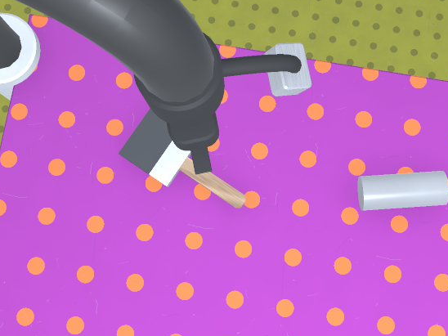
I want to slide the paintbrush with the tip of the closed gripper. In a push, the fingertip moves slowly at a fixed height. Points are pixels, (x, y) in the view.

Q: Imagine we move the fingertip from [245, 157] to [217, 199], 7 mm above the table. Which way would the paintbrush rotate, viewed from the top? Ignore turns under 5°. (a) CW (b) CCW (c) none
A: a
